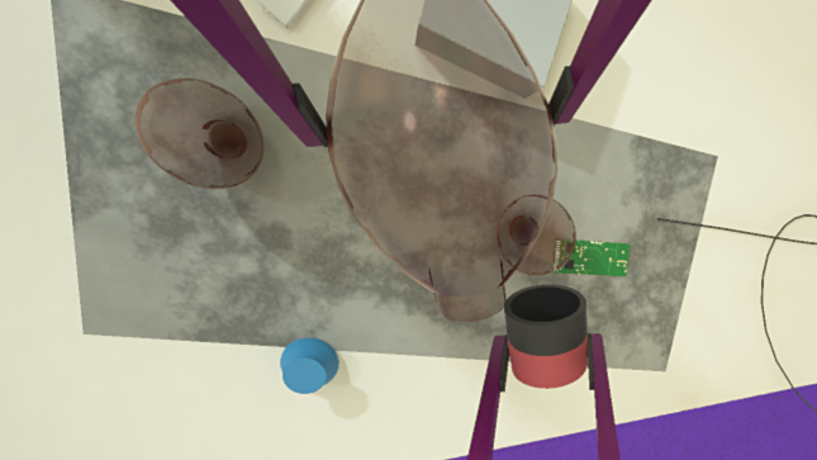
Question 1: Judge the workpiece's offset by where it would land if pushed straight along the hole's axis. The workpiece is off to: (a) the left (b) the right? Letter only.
a
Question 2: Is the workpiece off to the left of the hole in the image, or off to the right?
It's off to the left.
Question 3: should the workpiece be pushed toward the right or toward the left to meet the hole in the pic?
toward the right
